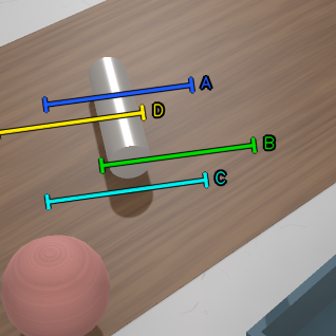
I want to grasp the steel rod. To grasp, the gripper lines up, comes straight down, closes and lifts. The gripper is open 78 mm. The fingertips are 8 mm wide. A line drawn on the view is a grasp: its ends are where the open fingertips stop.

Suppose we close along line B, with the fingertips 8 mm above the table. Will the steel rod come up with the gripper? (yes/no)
no
